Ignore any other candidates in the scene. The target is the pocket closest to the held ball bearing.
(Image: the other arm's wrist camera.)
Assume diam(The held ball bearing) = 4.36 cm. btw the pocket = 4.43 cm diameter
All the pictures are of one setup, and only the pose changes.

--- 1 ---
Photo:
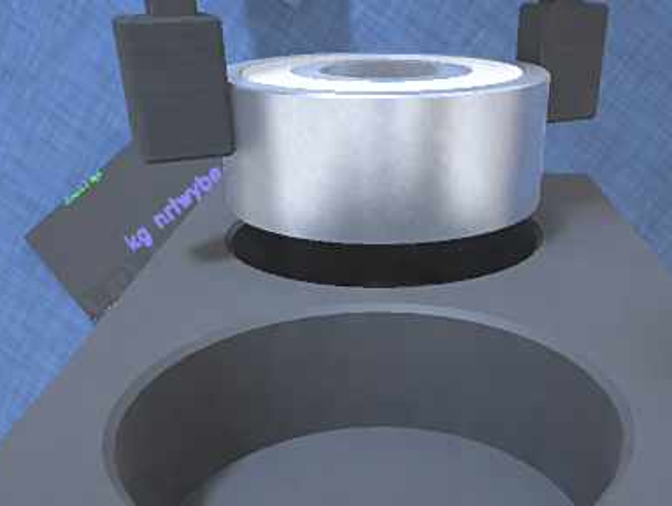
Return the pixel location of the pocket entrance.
[384, 229]

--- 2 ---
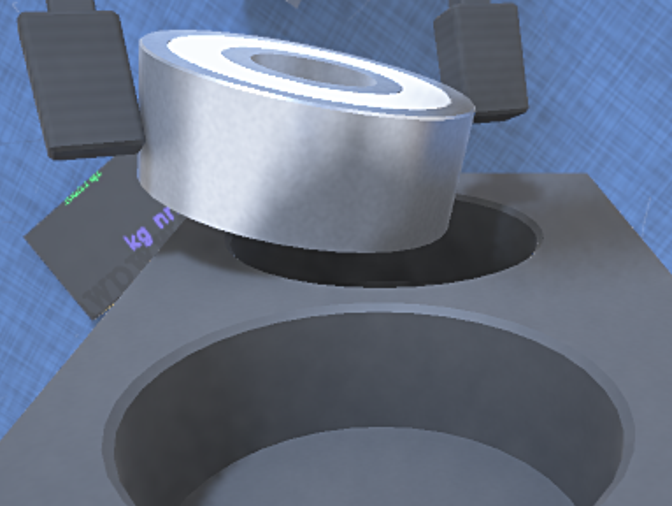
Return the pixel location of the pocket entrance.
[384, 229]

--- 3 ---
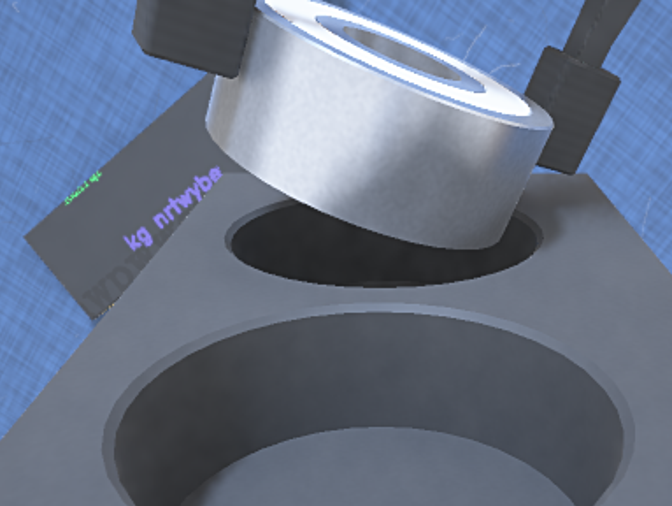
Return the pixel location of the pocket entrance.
[384, 229]

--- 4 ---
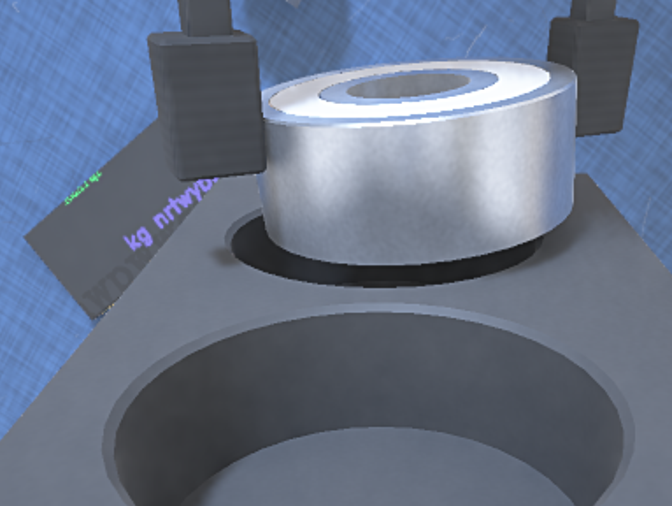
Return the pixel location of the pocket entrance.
[384, 229]
